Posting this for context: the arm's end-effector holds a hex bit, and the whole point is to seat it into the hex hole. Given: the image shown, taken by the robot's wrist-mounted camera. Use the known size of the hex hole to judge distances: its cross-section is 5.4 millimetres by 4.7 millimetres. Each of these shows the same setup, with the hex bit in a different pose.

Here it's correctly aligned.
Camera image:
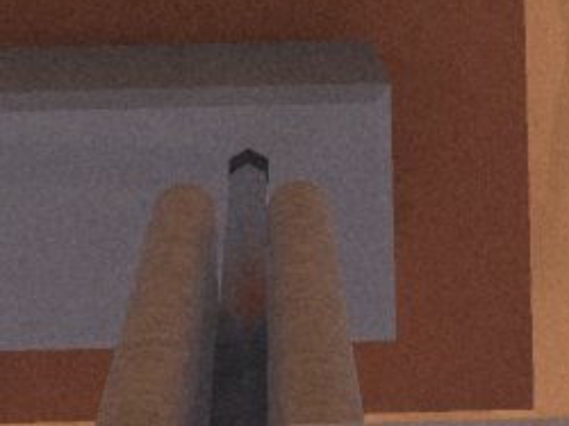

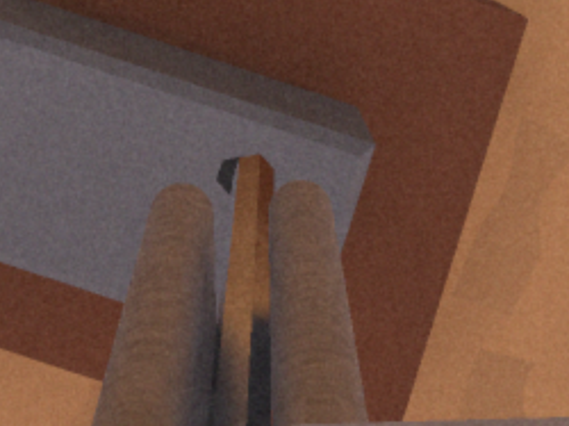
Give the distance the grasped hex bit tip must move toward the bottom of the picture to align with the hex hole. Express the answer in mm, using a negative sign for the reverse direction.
+7.0
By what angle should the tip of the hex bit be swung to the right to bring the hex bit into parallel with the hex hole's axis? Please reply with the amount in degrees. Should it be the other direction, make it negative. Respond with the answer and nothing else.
-1.9
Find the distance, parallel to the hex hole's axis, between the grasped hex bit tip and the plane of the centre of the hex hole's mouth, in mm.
Unclear from nearly end-on: probably 23 to 41 mm. A side view would settle it.

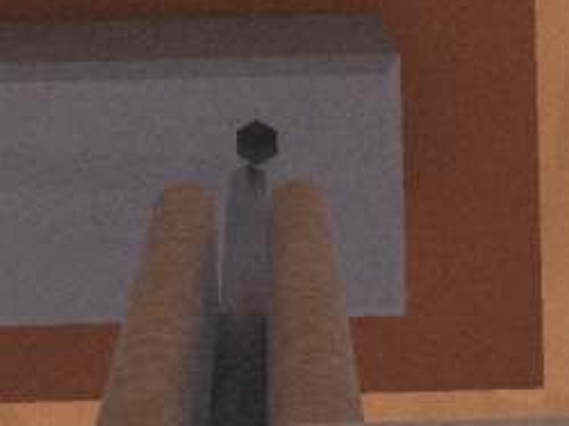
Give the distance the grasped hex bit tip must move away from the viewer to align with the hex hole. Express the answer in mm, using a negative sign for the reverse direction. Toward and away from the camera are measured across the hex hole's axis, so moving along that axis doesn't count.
-3.9
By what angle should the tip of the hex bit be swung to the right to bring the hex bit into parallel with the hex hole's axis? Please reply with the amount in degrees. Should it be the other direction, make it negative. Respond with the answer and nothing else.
0.0
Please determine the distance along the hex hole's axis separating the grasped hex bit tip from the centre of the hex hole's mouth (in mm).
2.7 mm

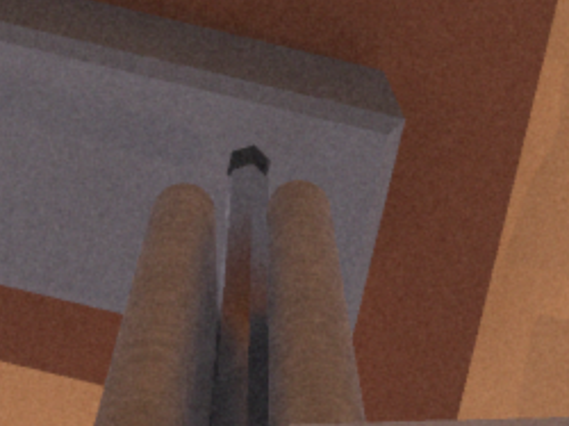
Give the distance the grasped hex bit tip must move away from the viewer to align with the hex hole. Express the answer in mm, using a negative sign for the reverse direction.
0.0
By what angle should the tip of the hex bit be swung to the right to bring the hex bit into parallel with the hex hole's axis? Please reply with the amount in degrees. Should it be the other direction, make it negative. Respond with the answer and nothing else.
-0.1
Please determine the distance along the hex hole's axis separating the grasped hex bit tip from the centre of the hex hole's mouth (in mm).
6.0 mm

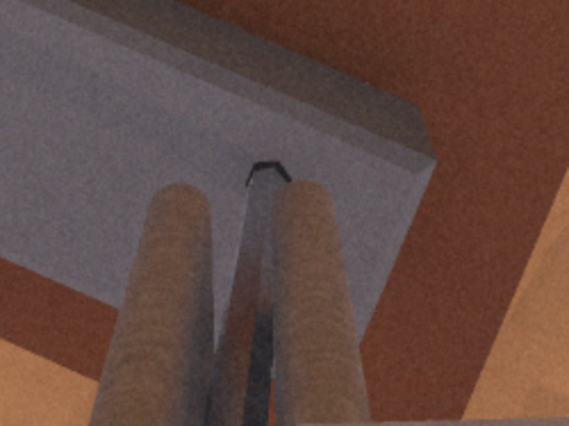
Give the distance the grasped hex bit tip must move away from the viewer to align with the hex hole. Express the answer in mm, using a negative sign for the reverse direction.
-0.3
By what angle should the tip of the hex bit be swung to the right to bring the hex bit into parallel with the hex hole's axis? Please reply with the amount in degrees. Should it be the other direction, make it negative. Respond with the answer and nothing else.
0.0
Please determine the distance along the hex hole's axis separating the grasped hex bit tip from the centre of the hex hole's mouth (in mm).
1.0 mm

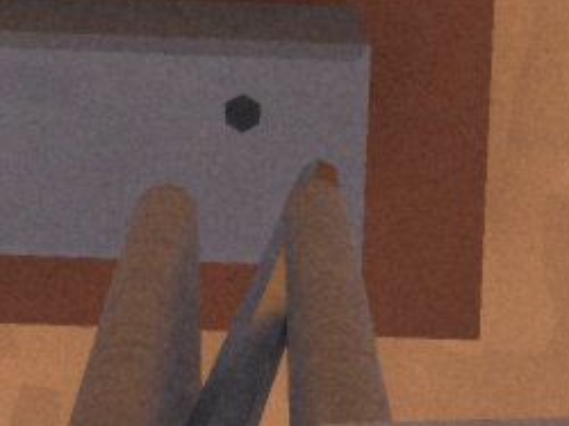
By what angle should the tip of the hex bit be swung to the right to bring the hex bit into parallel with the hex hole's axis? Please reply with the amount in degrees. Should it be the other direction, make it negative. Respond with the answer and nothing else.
-10.2
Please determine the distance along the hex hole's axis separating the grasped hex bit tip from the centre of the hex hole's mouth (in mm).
26.0 mm
